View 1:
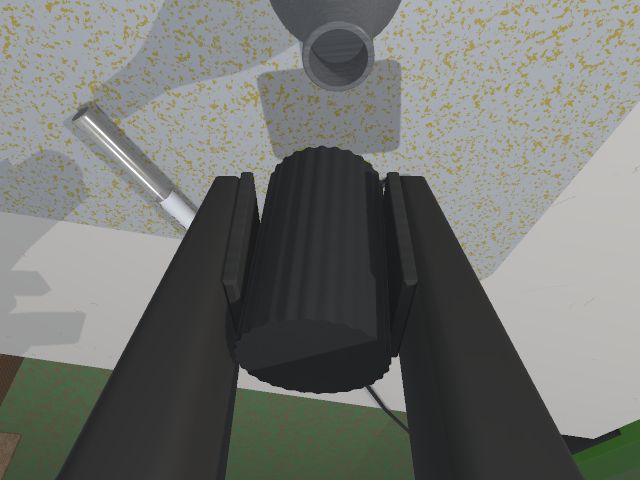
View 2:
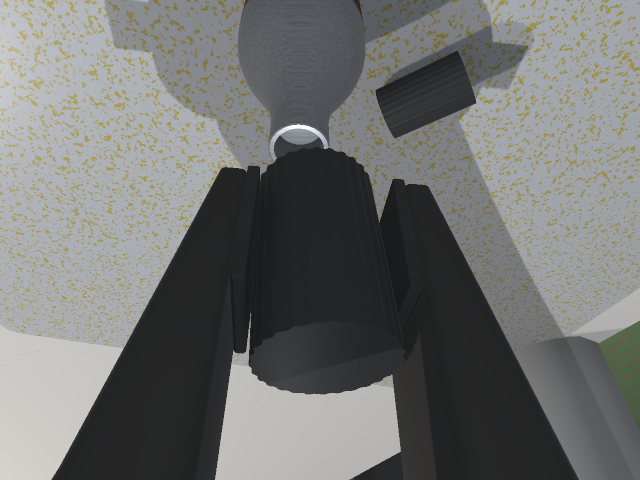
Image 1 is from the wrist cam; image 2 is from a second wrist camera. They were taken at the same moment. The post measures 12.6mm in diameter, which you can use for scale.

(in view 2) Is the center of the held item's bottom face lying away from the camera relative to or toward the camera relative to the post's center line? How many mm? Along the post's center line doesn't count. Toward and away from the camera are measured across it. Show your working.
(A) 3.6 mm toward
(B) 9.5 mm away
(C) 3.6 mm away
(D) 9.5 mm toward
View 2: leading end at (314, 193), post at (299, 149)
View 1: leading end at (325, 192), post at (338, 59)
Let g be the gap along the axis, d the offset away from view 2's camera, and s the offset to the right in view 2
s ≈ 2.8 mm
In view 2 it looks 6.6 mm out along the axis: 0.6 g + 0.8 d - 0.02 s = 6.6
In view 1 it looks 19.1 mm out along the axis: 0.44 g - 0.9 d + 0.02 s = 19.1
Solving: g = 23.8 mm, d = -9.5 mm
So: D
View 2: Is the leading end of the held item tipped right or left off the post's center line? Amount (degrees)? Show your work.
Leading end at (314, 193)
20 mm back along its center line: (322, 302)
If it were straight, that would be at (315, 301)
The difference has a component of 7.8 px right
At about 7.97 px/mm, that's 7.8 / 7.97 = 1.0 mm
Its rear end leans asin(1.0 / 20) = 3° that way, so its leading end points left
So: 3° left
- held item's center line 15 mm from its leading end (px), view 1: (319, 269)
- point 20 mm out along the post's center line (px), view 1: (340, 125)
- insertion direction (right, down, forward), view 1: [0.01, -0.74, 0.67]
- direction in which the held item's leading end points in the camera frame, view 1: [0.06, -0.74, 0.67]
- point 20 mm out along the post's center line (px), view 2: (297, 219)
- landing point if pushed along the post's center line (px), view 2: (313, 109)
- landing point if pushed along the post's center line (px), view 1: (326, 108)
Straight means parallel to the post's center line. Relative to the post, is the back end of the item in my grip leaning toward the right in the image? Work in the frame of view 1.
No
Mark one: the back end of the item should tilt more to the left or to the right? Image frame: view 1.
right
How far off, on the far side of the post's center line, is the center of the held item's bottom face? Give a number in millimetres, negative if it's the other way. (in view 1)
9.7
